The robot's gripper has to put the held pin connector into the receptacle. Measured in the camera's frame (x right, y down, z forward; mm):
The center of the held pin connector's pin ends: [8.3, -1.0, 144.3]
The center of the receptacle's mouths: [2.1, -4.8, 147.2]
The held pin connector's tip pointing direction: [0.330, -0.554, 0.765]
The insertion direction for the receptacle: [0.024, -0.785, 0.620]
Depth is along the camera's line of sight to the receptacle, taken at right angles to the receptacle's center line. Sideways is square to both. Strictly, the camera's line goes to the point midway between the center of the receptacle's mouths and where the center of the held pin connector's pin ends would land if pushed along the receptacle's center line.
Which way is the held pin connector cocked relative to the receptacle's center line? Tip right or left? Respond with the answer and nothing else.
Right
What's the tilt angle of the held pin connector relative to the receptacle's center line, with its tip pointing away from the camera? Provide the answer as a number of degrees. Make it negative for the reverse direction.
+16
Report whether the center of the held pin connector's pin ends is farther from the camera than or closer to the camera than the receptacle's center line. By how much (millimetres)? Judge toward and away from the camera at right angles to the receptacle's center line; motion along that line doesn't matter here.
Farther, 0.3 mm
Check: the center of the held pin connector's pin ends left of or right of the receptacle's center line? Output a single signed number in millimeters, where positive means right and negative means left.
+6.3
